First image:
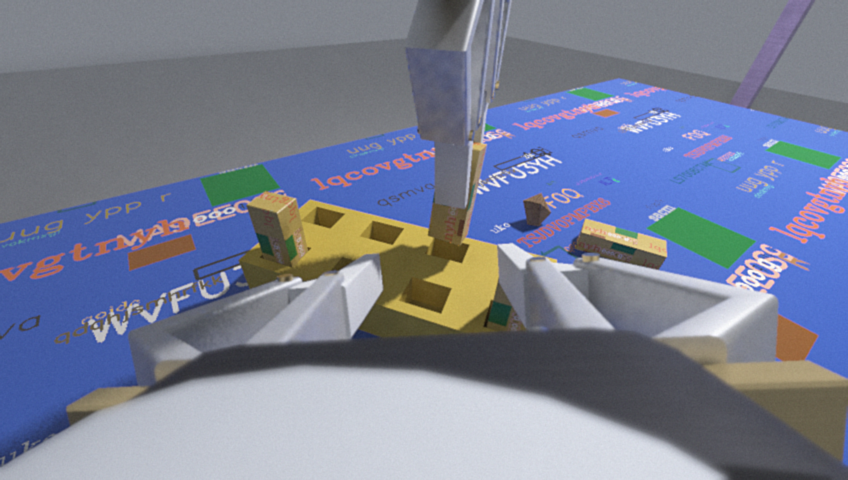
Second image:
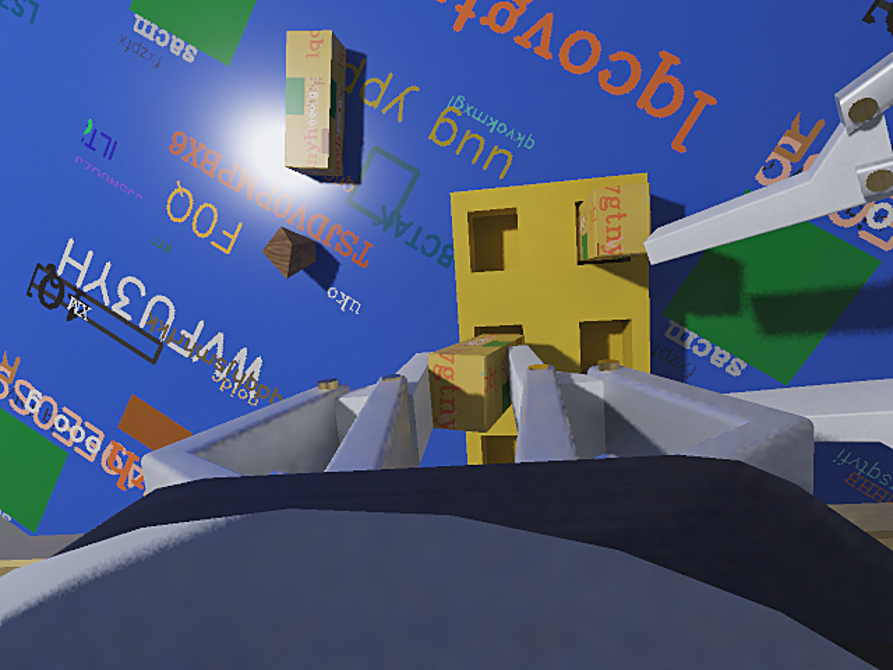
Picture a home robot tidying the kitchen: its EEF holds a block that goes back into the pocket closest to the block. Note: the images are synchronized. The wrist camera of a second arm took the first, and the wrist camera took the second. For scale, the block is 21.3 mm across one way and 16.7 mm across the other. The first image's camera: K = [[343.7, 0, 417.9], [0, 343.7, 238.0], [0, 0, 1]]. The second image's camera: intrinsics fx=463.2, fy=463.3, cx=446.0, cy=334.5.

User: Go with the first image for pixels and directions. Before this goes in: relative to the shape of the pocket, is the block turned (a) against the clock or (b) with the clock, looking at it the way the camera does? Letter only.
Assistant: b
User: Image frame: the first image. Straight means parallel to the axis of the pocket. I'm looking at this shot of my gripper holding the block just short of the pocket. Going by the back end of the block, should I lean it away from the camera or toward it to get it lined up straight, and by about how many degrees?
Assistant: Toward the camera, 9.3°
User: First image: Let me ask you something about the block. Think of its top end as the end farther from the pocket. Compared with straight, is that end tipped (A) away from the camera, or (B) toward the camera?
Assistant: A
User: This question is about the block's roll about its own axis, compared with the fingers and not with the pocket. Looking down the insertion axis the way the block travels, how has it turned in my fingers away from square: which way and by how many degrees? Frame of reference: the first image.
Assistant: Clockwise, 4.0 degrees
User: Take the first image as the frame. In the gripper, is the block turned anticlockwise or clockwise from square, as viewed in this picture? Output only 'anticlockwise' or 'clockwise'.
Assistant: clockwise
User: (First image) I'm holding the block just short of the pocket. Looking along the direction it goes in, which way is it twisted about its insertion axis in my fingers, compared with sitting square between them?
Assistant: Clockwise
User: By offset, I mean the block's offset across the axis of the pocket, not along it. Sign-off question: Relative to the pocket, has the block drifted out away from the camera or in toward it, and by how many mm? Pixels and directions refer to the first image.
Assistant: In toward the camera, 2.2 mm
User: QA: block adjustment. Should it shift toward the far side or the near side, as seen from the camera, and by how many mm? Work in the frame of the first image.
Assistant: Far side, 2.2 mm
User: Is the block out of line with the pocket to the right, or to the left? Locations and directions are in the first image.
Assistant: left
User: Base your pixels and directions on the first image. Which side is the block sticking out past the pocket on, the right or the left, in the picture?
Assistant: left
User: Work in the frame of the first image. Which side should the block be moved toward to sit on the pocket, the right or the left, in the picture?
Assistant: right
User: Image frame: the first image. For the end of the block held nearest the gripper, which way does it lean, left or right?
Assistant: right
